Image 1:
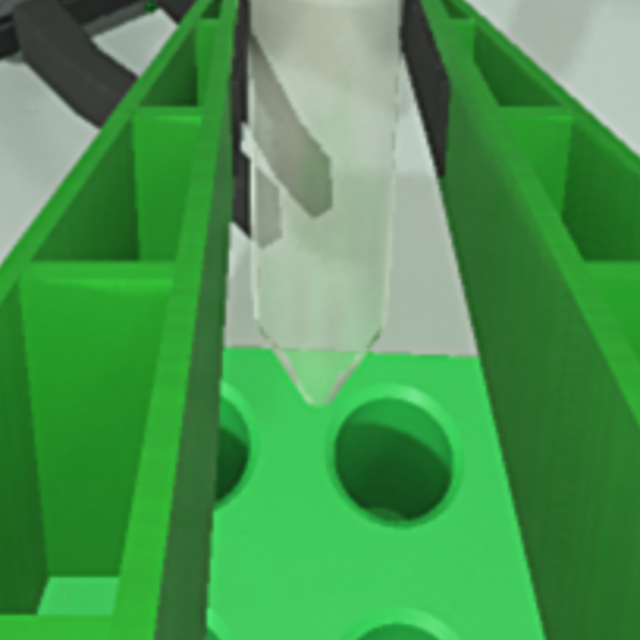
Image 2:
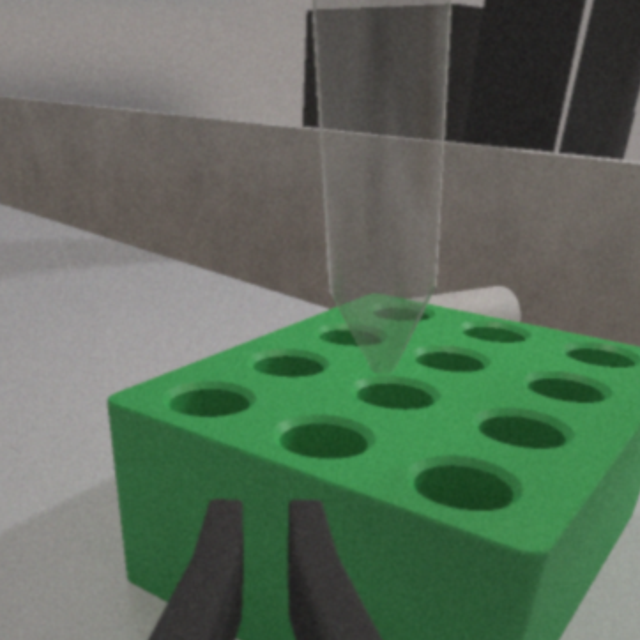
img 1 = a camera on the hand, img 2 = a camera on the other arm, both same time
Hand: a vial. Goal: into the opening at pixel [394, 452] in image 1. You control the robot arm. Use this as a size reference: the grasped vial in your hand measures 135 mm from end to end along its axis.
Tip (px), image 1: (318, 392)
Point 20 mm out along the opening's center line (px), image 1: (400, 406)
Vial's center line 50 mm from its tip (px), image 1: (322, 190)
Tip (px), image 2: (382, 367)
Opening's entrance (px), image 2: (324, 435)
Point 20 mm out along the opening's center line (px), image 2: (328, 368)
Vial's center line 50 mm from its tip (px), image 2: (381, 157)
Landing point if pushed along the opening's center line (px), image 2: (373, 451)
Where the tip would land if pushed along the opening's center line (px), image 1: (316, 448)
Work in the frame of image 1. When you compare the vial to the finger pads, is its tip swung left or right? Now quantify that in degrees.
Right, 0.3°
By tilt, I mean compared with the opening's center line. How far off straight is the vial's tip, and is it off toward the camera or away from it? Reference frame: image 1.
13.7°, toward the camera
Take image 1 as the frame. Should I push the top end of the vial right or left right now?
Right
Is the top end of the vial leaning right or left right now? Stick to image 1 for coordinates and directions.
Left
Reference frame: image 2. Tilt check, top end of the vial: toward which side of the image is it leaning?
Left
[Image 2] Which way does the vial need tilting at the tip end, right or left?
Left
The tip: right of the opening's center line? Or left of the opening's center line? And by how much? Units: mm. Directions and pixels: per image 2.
Right, 14 mm
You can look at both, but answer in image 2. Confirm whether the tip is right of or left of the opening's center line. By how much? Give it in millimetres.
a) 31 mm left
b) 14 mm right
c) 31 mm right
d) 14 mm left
b
